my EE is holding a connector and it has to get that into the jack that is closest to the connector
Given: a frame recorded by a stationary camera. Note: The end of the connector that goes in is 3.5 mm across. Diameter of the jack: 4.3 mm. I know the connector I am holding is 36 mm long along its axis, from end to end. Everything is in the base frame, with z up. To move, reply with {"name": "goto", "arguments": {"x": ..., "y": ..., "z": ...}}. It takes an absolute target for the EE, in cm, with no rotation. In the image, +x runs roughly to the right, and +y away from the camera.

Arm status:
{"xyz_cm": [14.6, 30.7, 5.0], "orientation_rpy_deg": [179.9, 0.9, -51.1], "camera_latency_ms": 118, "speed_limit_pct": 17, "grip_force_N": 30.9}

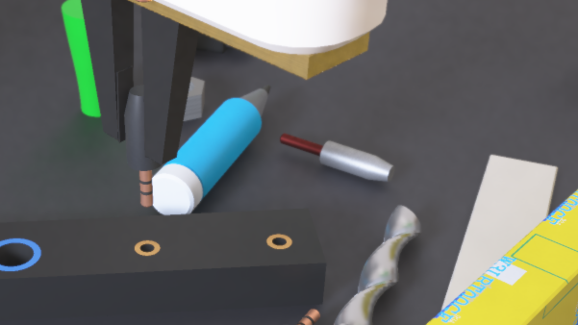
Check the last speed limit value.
17%
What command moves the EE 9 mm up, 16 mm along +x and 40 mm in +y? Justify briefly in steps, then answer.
Now at [14.6, 30.7, 5.0]
Move by [1.6, 4.0, 0.9]
x: 14.6 + 1.6 = 16.2
y: 30.7 + 4.0 = 34.7
z: 5.0 + 0.9 = 5.9
So: {"name": "goto", "arguments": {"x": 16.2, "y": 34.7, "z": 5.9}}
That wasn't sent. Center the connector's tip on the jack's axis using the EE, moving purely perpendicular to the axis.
{"name": "goto", "arguments": {"x": 14.6, "y": 30.7, "z": 5.0}}
